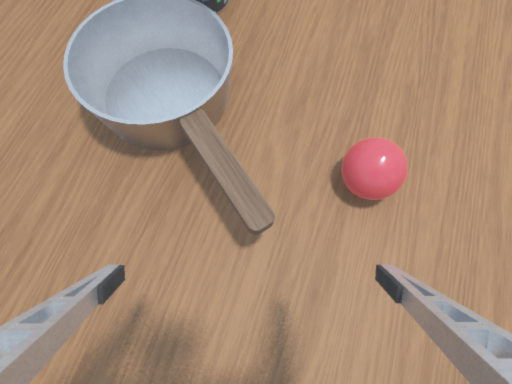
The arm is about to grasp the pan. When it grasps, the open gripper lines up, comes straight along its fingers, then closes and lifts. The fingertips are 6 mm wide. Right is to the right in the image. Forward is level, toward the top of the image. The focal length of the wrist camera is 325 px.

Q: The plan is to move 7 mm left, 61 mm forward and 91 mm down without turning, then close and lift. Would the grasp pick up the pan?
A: No
